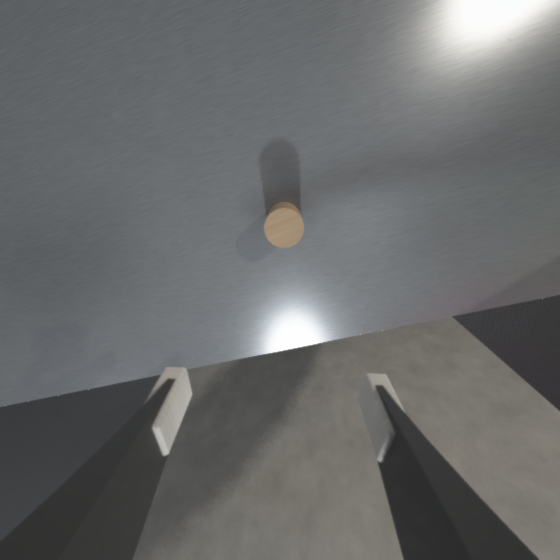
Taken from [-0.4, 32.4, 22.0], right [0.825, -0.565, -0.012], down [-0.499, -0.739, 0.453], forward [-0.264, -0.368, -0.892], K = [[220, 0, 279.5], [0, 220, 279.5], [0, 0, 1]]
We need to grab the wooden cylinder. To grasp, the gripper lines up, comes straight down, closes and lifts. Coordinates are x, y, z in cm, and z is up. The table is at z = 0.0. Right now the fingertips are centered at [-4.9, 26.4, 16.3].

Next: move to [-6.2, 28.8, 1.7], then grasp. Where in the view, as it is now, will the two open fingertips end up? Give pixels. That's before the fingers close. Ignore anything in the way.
[219, 240] and [288, 242]

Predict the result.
A finger hits the wooden cylinder on the way in.
